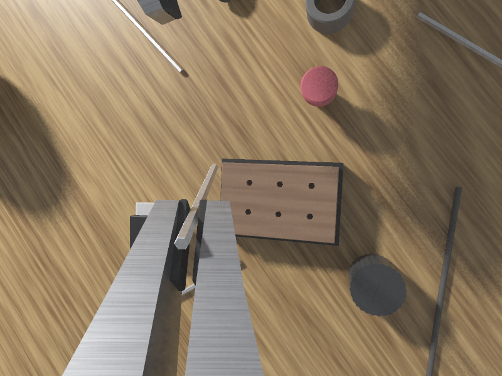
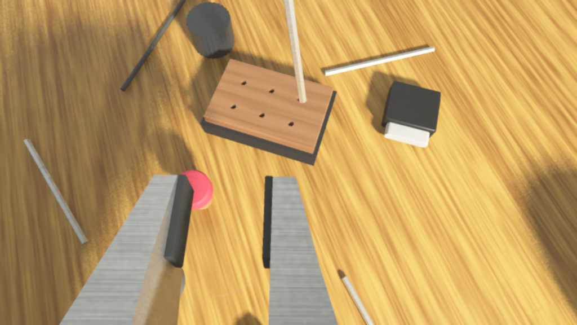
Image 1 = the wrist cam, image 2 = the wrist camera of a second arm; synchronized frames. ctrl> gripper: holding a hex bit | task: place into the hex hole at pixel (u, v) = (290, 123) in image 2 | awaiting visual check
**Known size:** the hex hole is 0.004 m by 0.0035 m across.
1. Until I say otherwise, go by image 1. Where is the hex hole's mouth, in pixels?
(249, 182)
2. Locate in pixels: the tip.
(214, 167)
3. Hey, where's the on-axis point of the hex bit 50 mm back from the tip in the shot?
(200, 199)
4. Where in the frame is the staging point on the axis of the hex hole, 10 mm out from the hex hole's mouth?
(245, 183)
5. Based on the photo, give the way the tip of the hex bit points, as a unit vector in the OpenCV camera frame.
[-0.01, -0.28, 0.96]
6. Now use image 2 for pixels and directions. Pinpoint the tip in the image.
(302, 100)
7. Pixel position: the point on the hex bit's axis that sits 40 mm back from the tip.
(291, 21)
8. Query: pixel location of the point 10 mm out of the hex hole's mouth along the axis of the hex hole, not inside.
(291, 115)
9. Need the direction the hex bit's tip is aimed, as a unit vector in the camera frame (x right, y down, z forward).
[0.15, 0.60, 0.78]
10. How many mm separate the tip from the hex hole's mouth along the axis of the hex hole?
43.2 mm
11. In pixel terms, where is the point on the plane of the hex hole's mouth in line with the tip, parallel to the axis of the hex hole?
(298, 139)
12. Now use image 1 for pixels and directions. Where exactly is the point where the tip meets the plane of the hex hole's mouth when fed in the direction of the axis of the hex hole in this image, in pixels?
(238, 168)
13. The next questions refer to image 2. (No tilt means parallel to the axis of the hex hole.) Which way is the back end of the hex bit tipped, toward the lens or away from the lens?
Away from the lens
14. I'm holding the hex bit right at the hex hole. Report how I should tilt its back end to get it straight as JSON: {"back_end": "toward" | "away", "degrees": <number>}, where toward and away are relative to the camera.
{"back_end": "toward", "degrees": 16.5}
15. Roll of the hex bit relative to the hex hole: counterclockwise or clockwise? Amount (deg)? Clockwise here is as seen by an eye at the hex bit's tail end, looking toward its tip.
Hard to tell from this view: probably between 6.0° clockwise and 33.0° counterclockwise. I'd look again from closer, or from another side.
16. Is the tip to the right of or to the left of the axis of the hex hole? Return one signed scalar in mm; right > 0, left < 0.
+5.3
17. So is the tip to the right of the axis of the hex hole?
yes
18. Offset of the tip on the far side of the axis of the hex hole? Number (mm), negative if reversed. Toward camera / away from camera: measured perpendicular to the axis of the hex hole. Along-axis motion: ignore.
-9.9
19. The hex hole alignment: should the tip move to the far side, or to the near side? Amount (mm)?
far side, 9.9 mm
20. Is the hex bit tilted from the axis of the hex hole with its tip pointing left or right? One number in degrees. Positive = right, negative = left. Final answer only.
+10.6
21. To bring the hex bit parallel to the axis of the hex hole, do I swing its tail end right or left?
right
